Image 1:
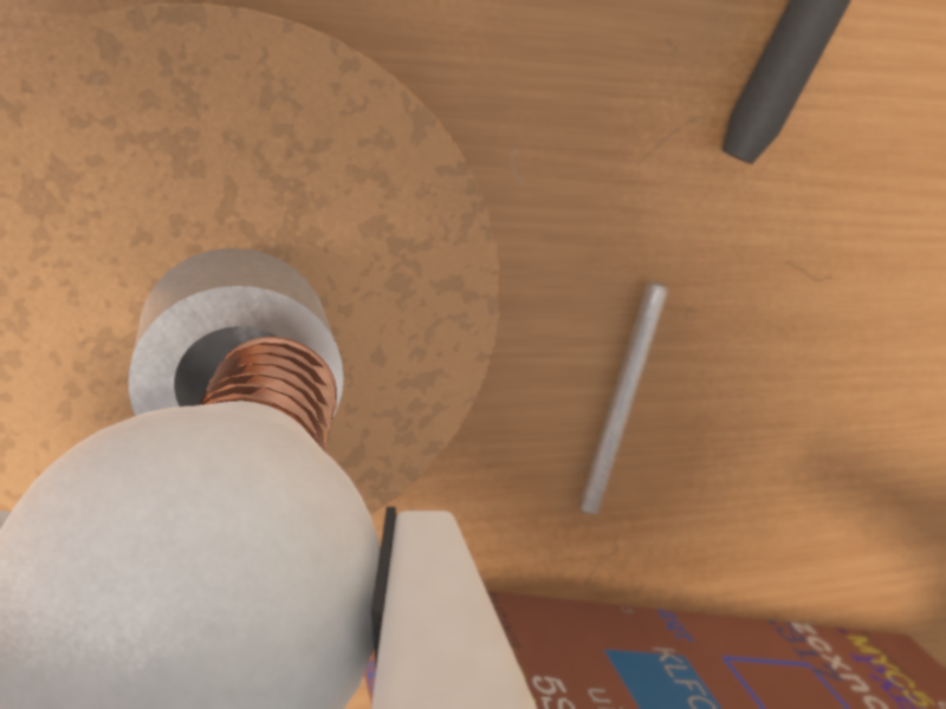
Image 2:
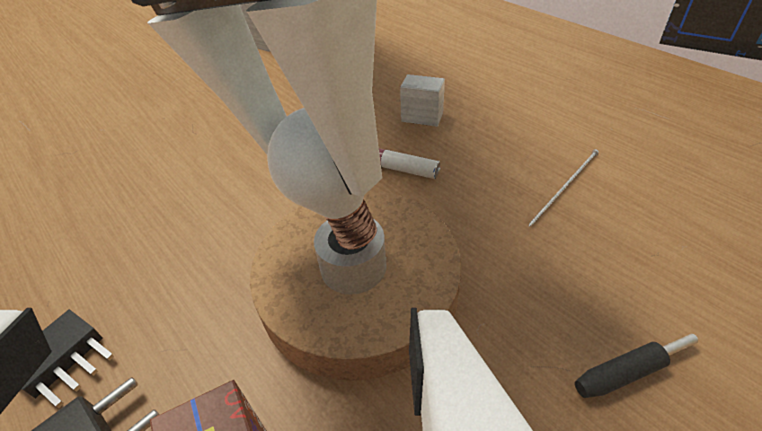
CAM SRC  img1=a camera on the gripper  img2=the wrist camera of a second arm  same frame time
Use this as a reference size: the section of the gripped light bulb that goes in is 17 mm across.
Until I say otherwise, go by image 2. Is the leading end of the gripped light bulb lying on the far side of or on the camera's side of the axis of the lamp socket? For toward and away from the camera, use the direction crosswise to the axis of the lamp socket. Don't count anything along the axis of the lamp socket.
Camera's side
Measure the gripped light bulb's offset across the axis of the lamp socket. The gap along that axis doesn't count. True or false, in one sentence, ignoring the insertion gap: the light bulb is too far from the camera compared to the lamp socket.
False, it is not too far from the camera.
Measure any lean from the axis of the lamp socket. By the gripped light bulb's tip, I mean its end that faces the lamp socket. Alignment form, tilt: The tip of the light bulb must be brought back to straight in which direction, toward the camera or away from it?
The tip must be brought back 9.4° away from the camera.
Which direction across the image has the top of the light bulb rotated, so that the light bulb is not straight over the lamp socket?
Left
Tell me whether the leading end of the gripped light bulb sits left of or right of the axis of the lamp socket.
Right
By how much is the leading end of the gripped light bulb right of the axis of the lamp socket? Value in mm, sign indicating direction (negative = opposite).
4.0
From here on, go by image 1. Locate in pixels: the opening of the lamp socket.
(239, 384)
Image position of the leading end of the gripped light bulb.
(278, 387)
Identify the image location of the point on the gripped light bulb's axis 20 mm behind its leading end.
(242, 476)
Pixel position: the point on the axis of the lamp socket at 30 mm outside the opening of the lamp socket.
(248, 497)
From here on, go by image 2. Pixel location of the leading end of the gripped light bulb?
(358, 235)
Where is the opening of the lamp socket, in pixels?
(348, 238)
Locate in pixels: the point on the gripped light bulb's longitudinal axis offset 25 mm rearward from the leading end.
(334, 187)
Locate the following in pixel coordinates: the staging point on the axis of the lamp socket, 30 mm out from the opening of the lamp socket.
(340, 184)
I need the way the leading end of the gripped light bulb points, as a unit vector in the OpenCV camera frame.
[0.34, 0.73, 0.60]
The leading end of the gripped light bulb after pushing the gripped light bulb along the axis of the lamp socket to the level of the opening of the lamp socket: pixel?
(359, 242)
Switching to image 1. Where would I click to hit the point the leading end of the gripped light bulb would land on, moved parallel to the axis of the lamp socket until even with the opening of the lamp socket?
(276, 373)
